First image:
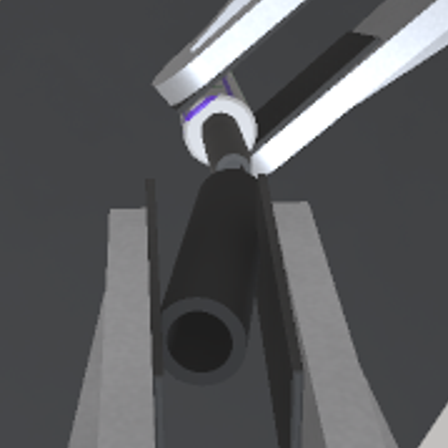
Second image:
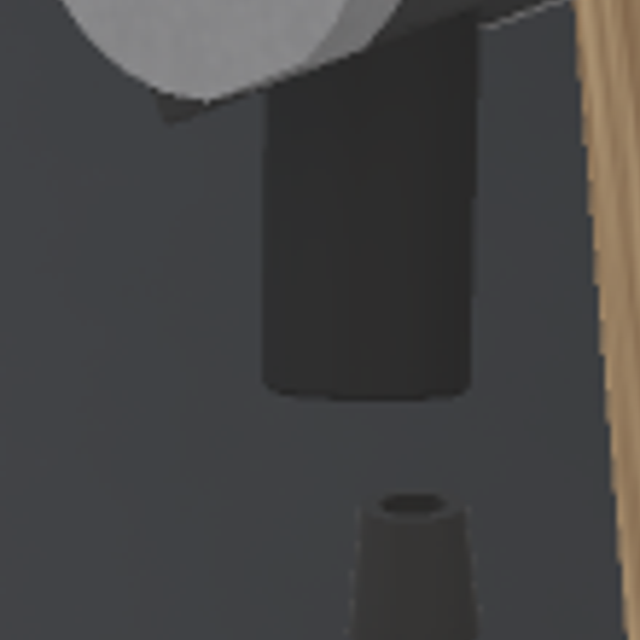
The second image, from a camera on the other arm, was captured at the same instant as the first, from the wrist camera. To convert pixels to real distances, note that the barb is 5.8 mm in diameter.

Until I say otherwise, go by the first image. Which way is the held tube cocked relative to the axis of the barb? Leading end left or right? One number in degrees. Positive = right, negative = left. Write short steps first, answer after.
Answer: Leading end at (232, 201)
30 mm back along its center line: (208, 303)
If it were straight, that would be at (256, 282)
The difference has a component of 52.4 px left
At about 9.98 px/mm, that's 52.4 / 9.98 = 5.3 mm
Its back end leans asin(5.3 / 30) = 10° that way, so its leading end points right
Answer: 10
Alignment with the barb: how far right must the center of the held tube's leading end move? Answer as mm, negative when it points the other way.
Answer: 1.3
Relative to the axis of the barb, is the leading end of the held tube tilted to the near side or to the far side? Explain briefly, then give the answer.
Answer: Leading end at (232, 201)
30 mm back along its center line: (208, 303)
If it were straight, that would be at (256, 282)
The difference has a component of 7.7 px to the far side
At about 9.65 px/mm, that's 7.7 / 9.65 = 0.8 mm
Its back end leans asin(0.8 / 30) = 2° that way, so its leading end points to the near side
Answer: Near side
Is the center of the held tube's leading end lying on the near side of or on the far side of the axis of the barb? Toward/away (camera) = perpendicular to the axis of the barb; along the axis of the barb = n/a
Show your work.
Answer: The first image: leading end at (232, 201), barb at (233, 171)
The second image: leading end at (365, 390), barb at (413, 504)
Let g be the gap along the axis, d the offset away from the first image's camera, and s the offset to the right in the first image
s ≈ -1.3 mm
In the first image it looks 3.6 mm out along the axis: 0.25 g + 0.97 d + 0.02 s = 3.6
In the second image it looks 4.8 mm out along the axis: 0.95 g + 0.11 d - 0.3 s = 4.8
Solving: g = 4.3 mm, d = 2.6 mm
Answer: Far side
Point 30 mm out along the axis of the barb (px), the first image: (256, 241)
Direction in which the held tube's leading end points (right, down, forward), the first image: [0.16, -0.22, 0.96]
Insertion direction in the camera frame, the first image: [0.00, -0.14, 0.99]
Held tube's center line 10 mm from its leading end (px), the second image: (370, 149)
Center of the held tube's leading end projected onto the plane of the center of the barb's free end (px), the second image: (367, 489)
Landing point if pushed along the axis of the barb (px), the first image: (230, 192)
